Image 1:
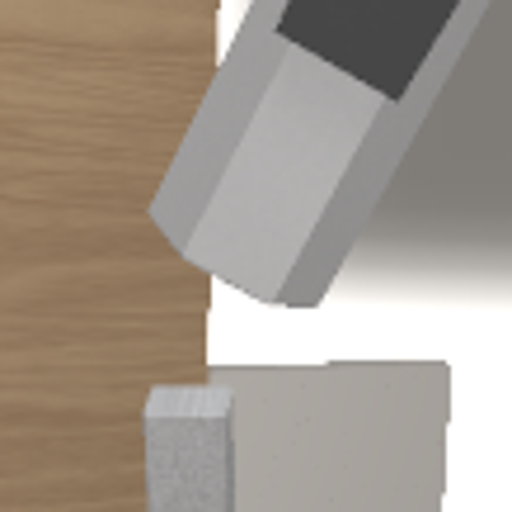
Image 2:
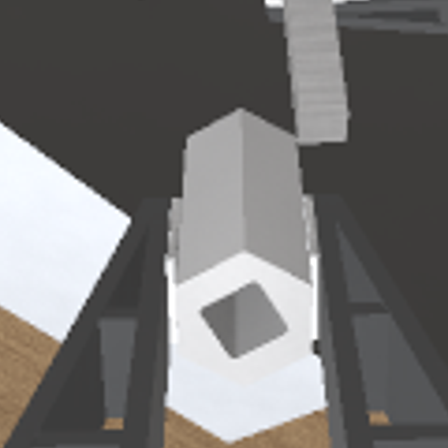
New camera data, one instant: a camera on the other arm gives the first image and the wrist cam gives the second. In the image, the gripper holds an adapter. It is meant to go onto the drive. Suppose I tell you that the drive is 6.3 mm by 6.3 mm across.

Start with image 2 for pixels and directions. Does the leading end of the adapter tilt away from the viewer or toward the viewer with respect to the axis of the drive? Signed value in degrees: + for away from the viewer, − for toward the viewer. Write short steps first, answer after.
If it were straight, the adapter would be seen about 53° from end-on
It's seen about 24° from end-on
Its back end leans 53 - 24 = 29° toward the viewer, so its leading end points away from the viewer
Answer: 29

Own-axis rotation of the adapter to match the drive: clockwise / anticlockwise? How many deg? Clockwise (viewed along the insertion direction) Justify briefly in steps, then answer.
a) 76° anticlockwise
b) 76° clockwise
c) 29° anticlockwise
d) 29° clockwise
Across its leading end, its midline runs from [191, 192] to [292, 138]
Matched to the drive, that would run from [182, 166] to [299, 164]
So it's rolled about 29° anticlockwise
Answer: d

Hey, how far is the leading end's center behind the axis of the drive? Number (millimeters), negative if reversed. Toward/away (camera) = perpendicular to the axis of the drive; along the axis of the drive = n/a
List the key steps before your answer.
Image 2: leading end at [241, 165], drive at [322, 127]
Image 1: leading end at [232, 262], drive at [188, 401]
Let g be the gap along the axis, d the offset away from image 2's camera, and s the offset to the right in image 2
s ≈ -10.7 mm
In image 2 it looks 3.4 mm out along the axis: 0.78 g + 0.62 d + 0.02 s = 3.4
In image 1 it looks 3.8 mm across the axis (right is positive): -1.0 d - 0.03 s = 3.8
Solving: g = 7.4 mm, d = -3.5 mm
Answer: -3.5

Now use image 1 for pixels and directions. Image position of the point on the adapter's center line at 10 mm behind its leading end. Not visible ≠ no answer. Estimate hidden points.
[292, 148]

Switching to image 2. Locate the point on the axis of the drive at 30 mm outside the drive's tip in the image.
[347, 329]

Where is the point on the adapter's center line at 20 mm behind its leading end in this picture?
[242, 239]

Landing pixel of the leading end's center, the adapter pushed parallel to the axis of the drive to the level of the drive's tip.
[237, 118]

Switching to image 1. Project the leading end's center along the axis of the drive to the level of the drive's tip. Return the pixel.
[233, 353]
